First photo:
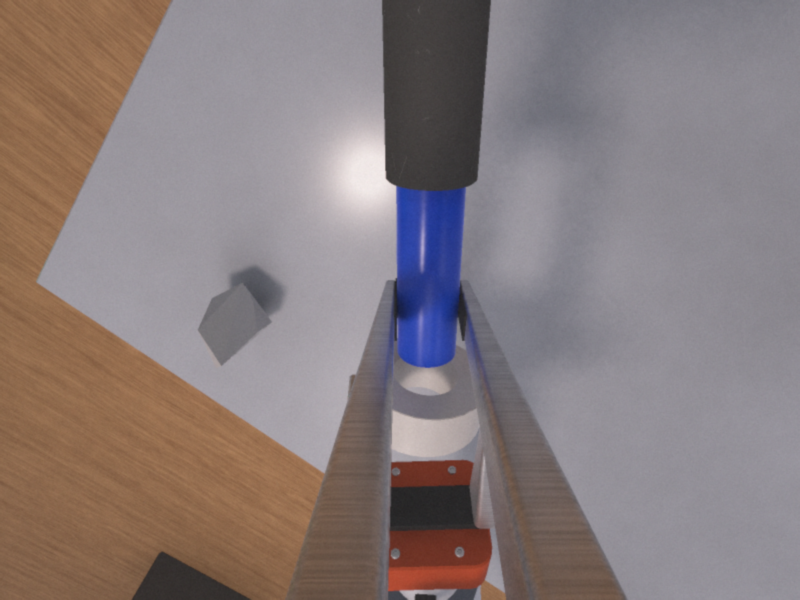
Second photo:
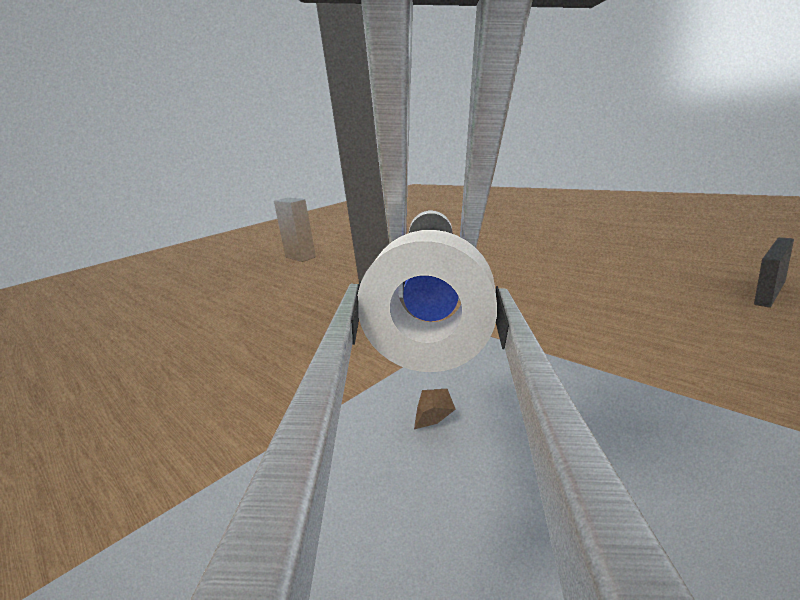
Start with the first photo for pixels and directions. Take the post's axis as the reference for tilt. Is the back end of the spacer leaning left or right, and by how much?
Left, 6°
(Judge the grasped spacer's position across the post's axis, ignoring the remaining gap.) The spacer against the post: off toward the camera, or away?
toward the camera
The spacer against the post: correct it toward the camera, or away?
away
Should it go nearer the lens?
No
